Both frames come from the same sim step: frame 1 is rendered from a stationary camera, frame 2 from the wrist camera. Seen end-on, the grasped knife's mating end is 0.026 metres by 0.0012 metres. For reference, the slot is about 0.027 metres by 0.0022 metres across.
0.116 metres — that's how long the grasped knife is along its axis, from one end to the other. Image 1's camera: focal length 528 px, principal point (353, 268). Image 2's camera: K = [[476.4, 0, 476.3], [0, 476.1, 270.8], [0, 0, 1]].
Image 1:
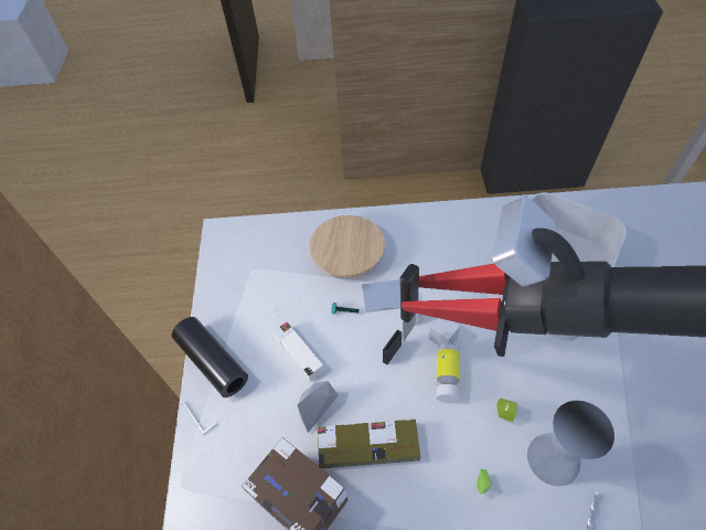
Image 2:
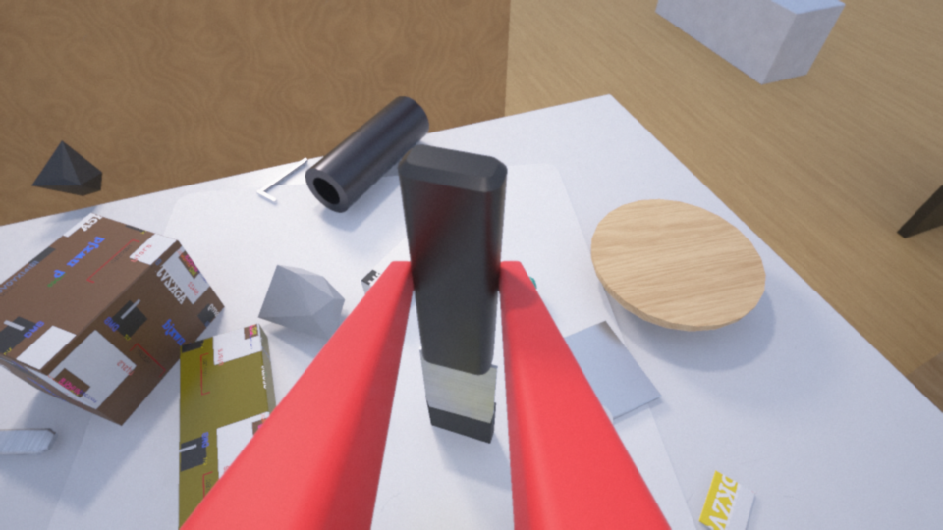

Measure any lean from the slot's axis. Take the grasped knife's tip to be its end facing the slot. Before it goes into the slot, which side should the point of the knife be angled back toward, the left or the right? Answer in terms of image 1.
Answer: It should be angled back toward the left.
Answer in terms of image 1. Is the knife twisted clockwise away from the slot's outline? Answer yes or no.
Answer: No
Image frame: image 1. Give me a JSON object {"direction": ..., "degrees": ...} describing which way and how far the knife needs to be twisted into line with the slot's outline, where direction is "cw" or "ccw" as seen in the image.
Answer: {"direction": "cw", "degrees": 2}
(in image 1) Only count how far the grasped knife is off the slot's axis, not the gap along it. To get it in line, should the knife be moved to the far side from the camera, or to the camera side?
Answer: To the far side from the camera, 2.9 mm.
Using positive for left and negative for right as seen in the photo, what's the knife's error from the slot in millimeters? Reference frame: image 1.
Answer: -18.3 mm
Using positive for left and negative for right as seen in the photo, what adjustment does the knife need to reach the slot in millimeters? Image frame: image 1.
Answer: +18.3 mm
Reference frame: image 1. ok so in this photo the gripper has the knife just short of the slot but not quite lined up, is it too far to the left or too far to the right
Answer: too far to the right
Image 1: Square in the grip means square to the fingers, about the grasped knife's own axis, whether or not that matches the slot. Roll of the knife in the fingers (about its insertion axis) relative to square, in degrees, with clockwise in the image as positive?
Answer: 16°
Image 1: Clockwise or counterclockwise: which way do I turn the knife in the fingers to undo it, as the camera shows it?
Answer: counterclockwise
